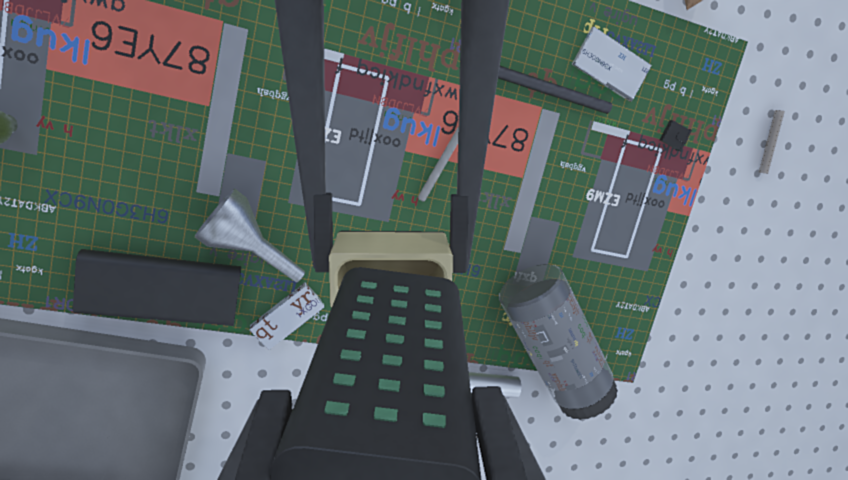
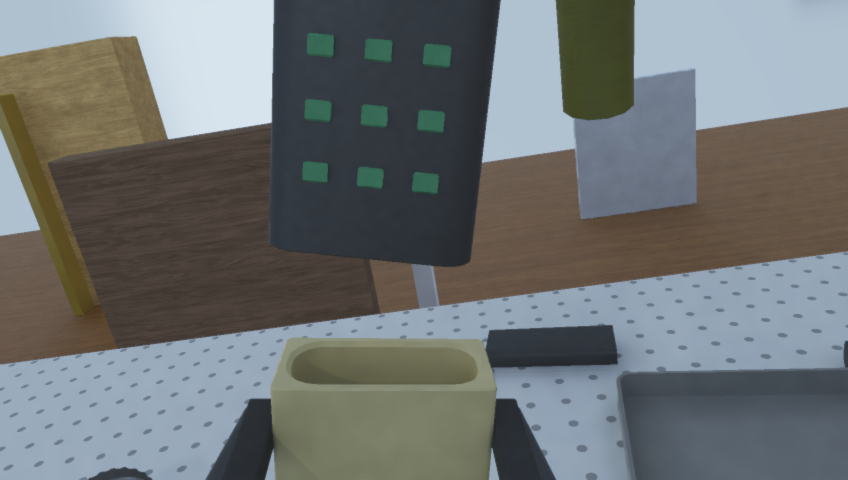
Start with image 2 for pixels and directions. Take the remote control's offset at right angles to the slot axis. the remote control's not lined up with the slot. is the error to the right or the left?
to the left

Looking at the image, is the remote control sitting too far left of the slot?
Yes

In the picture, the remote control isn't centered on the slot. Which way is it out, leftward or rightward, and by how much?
Leftward, 3.7 mm

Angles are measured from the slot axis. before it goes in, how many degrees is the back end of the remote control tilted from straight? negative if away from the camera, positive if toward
-3°

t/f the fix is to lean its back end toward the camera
true

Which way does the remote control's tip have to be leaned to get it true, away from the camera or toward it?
Away

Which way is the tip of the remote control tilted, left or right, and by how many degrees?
Left, 3 degrees

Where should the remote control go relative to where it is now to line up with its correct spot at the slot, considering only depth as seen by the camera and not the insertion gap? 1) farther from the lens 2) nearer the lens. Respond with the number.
1

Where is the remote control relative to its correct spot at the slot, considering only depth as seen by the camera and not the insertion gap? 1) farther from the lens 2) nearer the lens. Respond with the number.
2

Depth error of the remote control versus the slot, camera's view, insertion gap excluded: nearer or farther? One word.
nearer
